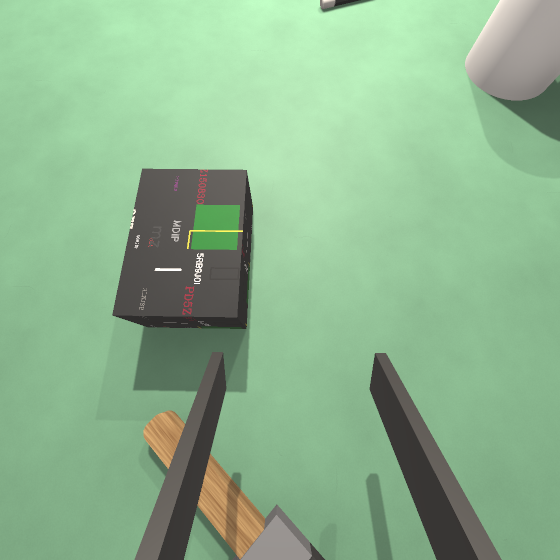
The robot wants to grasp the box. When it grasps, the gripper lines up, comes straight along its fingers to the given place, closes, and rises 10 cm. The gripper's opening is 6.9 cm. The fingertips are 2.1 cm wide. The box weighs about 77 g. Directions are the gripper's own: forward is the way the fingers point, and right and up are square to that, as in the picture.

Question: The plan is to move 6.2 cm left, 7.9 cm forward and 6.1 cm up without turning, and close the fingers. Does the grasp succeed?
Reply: No

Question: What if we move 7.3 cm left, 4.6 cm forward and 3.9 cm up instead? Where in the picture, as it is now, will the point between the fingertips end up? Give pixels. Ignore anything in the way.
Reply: [167, 260]

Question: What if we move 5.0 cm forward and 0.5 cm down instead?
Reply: [293, 323]
